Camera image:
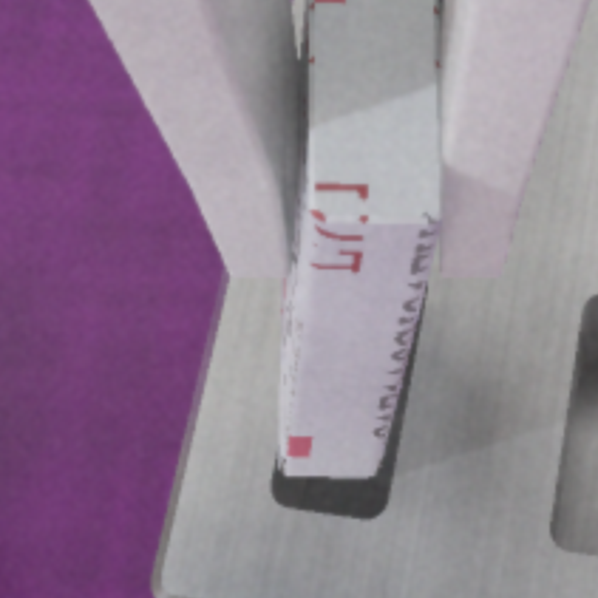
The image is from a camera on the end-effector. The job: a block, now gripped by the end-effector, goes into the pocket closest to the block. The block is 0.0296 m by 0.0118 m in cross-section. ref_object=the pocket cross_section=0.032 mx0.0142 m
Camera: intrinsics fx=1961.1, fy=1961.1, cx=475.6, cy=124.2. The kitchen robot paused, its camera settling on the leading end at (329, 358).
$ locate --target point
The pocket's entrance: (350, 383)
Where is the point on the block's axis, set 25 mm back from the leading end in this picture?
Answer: (343, 272)
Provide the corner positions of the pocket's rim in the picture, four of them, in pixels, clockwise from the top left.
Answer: (319, 252), (431, 268), (384, 523), (265, 504)
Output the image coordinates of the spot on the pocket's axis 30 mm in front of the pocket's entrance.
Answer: (325, 297)
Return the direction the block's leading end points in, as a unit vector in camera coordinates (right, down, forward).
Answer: [-0.13, 0.48, 0.87]
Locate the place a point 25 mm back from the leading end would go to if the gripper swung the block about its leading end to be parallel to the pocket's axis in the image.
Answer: (305, 285)
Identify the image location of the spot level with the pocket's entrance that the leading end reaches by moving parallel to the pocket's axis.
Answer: (331, 365)
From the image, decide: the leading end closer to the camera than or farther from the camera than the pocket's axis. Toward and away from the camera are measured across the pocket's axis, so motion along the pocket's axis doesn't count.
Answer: farther
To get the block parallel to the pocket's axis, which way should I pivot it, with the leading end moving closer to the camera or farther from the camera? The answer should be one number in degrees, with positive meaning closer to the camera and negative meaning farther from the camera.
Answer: -0.9
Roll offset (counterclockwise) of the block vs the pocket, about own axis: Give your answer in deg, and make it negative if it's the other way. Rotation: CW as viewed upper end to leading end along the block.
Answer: +11.3
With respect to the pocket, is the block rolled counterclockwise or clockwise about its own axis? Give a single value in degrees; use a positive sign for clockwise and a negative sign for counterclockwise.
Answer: -11.3
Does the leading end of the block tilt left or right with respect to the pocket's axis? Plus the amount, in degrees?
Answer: 9.9° left
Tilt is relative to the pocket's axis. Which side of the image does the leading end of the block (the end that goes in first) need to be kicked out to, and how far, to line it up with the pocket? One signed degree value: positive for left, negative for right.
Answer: -9.9°
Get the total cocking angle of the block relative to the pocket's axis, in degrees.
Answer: 9.9
